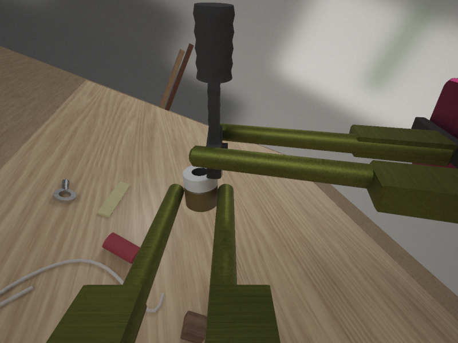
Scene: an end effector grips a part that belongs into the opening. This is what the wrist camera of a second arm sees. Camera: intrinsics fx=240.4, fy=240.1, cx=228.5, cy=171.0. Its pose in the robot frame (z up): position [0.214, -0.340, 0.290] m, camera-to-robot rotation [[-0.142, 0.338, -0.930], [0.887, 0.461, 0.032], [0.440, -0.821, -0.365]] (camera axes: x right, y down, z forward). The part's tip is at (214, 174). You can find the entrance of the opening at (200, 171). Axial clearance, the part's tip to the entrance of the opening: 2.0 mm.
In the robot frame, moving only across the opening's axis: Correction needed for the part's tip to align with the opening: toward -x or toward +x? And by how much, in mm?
5.4 mm -x
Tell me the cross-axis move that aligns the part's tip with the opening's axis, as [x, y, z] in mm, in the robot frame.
[-5.4, -9.8, -3.6]
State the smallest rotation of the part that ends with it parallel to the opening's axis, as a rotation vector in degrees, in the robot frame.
[3, -9, -5]
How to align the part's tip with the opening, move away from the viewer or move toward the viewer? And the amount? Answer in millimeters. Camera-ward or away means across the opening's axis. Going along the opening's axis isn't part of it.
7.9 mm away
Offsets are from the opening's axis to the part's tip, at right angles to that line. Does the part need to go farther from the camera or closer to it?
Farther from the camera, by 7.9 mm.
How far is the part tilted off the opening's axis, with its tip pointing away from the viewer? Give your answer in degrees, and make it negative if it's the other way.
+10
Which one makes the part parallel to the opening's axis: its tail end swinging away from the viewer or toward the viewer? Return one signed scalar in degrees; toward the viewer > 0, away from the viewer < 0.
-10
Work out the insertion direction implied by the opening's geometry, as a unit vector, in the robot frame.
[-0.16, 0.42, -0.89]
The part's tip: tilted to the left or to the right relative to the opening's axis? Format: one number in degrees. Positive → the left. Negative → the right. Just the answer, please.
+1
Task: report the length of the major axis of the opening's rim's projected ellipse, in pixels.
17
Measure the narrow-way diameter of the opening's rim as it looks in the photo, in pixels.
8
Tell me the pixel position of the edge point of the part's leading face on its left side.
(207, 174)
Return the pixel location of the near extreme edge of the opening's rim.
(200, 176)
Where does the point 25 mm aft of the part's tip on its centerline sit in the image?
(214, 138)
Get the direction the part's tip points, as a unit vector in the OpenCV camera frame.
[-0.03, 0.77, 0.64]
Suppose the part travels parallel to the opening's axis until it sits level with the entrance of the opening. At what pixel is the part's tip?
(214, 177)
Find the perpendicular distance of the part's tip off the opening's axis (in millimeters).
11.8
